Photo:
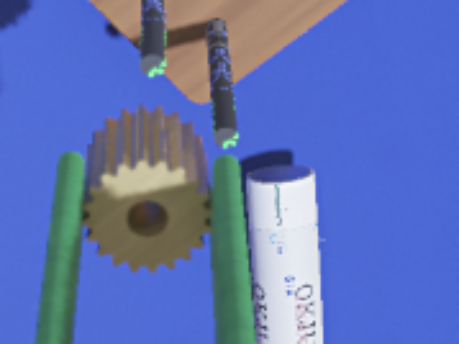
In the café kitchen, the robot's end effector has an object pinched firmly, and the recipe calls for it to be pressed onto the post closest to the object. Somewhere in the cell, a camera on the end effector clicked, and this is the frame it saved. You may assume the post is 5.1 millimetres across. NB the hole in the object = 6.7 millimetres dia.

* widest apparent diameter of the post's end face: 26 px
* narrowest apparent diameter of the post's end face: 22 px
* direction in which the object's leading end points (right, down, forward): [0.01, -0.25, 0.97]
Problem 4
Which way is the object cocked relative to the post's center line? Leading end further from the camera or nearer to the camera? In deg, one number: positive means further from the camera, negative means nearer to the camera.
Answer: 8
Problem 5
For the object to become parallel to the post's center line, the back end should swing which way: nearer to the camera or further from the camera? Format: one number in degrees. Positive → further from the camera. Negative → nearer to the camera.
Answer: 8
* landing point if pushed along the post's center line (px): [147, 63]
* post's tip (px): [152, 65]
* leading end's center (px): [146, 158]
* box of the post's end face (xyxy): [139, 54, 165, 76]
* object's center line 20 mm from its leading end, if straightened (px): [144, 229]
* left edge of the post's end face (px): [139, 65]
